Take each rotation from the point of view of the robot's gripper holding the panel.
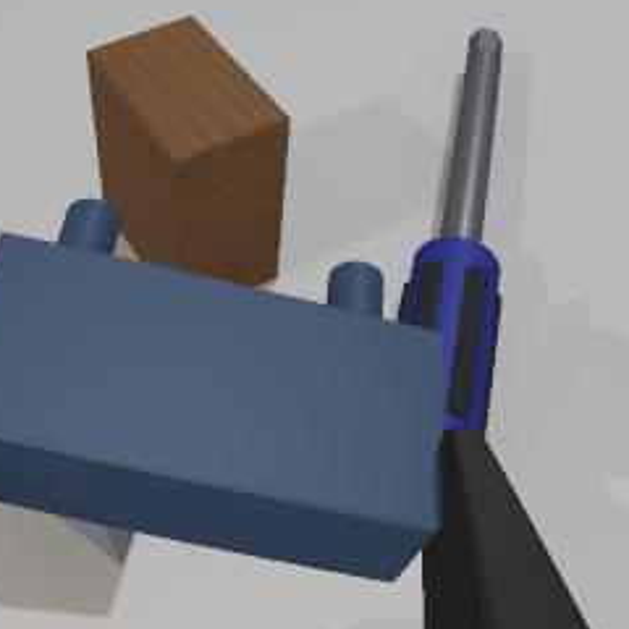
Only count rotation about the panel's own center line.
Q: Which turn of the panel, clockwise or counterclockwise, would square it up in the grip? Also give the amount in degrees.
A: 7° counterclockwise
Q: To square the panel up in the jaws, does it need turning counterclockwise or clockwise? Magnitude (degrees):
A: 7° counterclockwise
